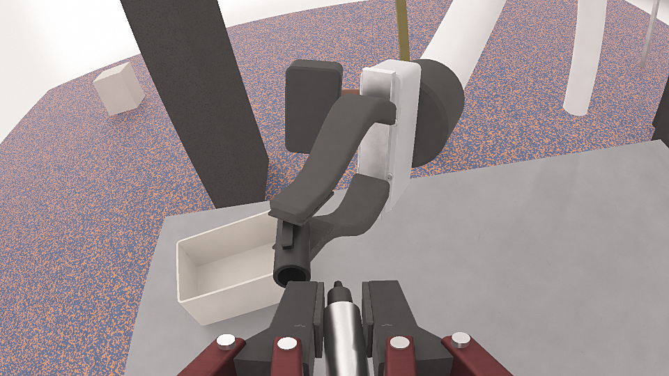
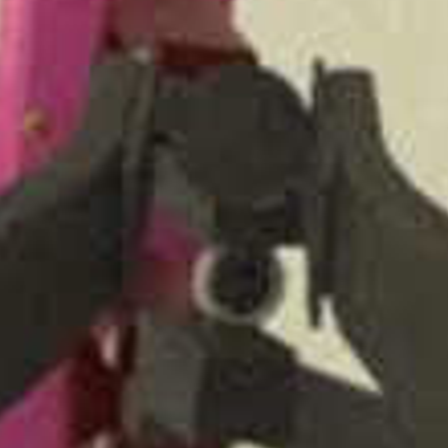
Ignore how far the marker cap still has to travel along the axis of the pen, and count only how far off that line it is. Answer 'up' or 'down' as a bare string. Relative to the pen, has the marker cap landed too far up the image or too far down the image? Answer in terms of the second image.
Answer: up
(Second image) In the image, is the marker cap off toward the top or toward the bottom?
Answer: Top
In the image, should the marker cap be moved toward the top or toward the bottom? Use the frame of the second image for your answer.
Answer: Bottom
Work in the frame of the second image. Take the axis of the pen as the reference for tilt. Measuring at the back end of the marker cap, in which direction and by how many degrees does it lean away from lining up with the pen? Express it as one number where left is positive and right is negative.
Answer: +2°
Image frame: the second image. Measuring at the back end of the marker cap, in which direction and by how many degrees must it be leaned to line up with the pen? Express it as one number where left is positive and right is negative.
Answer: -2°
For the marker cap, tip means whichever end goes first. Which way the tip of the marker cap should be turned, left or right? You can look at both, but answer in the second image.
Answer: It should be turned to the left.
